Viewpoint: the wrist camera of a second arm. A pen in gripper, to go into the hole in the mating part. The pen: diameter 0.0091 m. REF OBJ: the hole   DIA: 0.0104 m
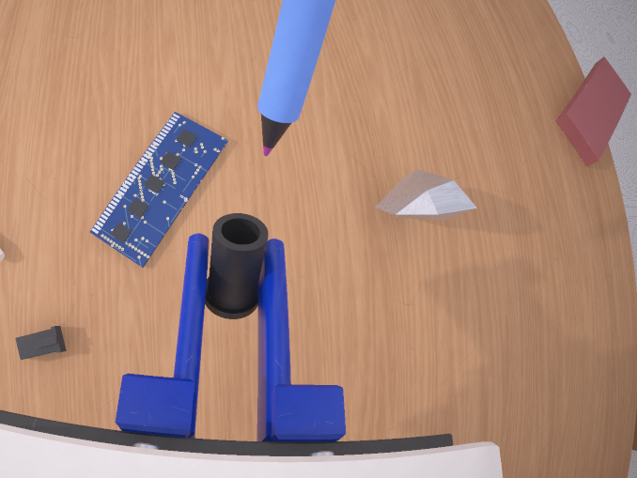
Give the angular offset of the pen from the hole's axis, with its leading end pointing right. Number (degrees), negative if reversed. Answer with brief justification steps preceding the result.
Leading end at (265, 154)
30 mm back along its center line: (299, 35)
If it were straight, that would be at (283, 27)
The difference has a component of 16.4 px right
At about 5.28 px/mm, that's 16.4 / 5.28 = 3.1 mm
Its rear end leans asin(3.1 / 30) = 6° that way, so its leading end points left
So: -6
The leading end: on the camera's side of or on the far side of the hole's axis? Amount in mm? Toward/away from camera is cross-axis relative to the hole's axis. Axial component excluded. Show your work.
Leading end at (265, 154), hole at (240, 231)
Gap along the axis ≈ 23.7 mm
Pushed straight in, it lands at (253, 231)
Its miss has a component of 1.9 px away from the camera
Scale that way ≈ 2.5 px/mm
Offset = 1.9 / 2.5 = 0.8 mm
So: far side, 0.8 mm
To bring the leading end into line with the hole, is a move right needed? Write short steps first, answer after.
Leading end at (265, 154), hole at (240, 231)
Gap along the axis ≈ 23.7 mm
Pushed straight in, it lands at (253, 231)
Its miss has a component of 12.6 px right
Scale that way ≈ 3.77 px/mm
Offset = 12.6 / 3.77 = 3.3 mm
So: no
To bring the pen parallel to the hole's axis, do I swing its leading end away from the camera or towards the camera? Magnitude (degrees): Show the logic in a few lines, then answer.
Leading end at (265, 154)
30 mm back along its center line: (299, 35)
If it were straight, that would be at (283, 27)
The difference has a component of 3.8 px towards the camera
At about 1.13 px/mm, that's 3.8 / 1.13 = 3.4 mm
Its rear end leans asin(3.4 / 30) = 7° that way, so its leading end points away from the camera
So: towards, 7°
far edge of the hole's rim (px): (242, 218)
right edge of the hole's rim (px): (260, 234)
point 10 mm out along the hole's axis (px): (244, 201)
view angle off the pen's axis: 53°
